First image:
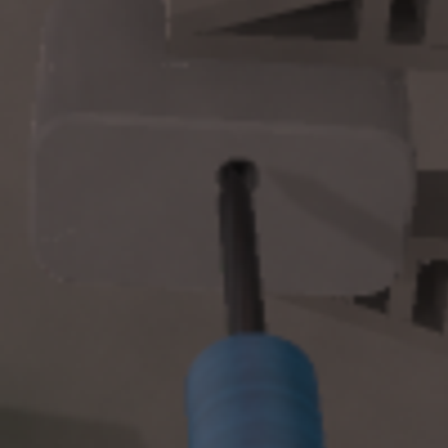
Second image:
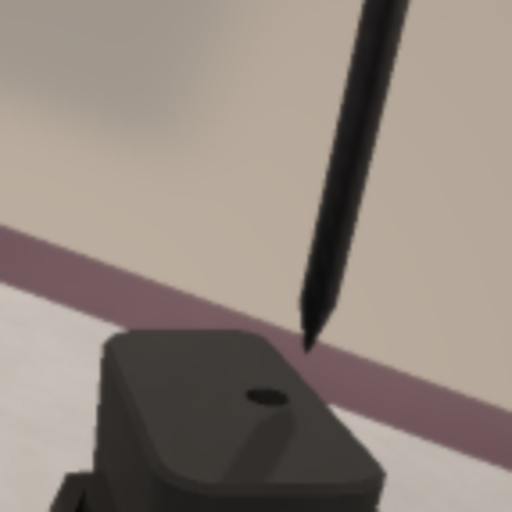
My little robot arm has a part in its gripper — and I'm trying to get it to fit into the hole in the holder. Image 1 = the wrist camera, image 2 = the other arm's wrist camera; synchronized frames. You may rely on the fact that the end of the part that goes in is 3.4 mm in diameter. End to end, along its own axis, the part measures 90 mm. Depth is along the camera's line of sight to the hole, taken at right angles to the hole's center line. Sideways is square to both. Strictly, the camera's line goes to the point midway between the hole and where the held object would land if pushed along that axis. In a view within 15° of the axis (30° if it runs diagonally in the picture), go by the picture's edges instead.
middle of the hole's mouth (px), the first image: (238, 177)
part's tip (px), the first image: (232, 171)
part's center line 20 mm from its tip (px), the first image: (243, 289)
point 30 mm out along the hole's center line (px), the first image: (242, 357)
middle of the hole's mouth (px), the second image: (267, 397)
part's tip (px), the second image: (306, 352)
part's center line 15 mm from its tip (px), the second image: (341, 197)
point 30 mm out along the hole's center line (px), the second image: (329, 66)
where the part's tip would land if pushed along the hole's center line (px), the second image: (298, 393)
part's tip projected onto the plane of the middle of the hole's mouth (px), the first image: (232, 147)

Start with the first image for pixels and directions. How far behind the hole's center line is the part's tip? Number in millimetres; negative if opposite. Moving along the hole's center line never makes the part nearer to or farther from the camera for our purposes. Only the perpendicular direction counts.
-3.4

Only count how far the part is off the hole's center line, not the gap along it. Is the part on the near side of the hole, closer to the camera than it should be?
Yes

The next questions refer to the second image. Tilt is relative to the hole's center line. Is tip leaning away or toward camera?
away

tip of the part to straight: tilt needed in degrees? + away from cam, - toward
-2°
